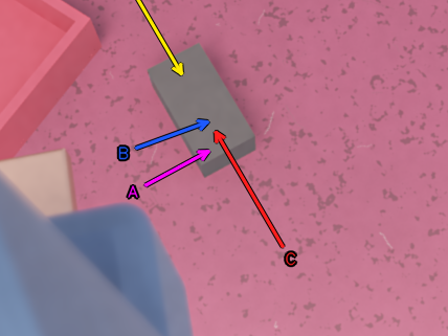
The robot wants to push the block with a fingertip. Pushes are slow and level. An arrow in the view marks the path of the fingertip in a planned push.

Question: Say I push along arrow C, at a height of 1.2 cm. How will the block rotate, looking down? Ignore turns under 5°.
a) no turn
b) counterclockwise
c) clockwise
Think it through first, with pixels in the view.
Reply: The push goes from [282, 246] to [216, 132].
In the view, it goes mostly up.
The center of mass is at [201, 110].
The push's line passes through the center of mass.
Pushing up, through the center of mass, slides it with almost no turn.
Answer: a
